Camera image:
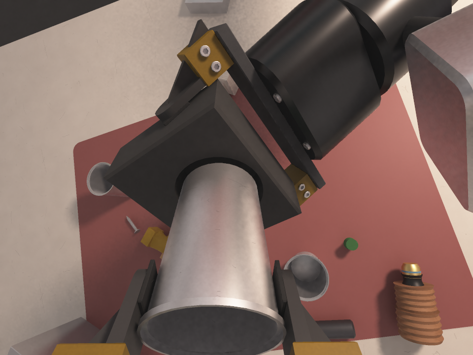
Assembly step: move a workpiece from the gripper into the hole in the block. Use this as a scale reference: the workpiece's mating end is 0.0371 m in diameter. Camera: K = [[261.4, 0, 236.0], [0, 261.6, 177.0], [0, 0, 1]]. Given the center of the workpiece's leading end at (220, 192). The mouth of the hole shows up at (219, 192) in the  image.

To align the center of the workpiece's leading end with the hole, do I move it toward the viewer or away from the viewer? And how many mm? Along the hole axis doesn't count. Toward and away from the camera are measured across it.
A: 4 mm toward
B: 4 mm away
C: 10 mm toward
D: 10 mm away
B
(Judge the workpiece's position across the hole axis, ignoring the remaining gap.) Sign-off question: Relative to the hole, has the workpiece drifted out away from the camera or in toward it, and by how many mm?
In toward the camera, 4 mm
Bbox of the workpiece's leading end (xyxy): [182, 163, 257, 217]
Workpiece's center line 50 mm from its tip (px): (215, 291)
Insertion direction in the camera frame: [-0.02, -0.64, 0.76]
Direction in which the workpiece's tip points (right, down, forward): [-0.01, -0.64, 0.76]
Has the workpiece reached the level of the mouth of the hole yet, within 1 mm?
No
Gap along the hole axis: 4 mm
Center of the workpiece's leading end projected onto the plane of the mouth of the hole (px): (220, 187)
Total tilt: 0°
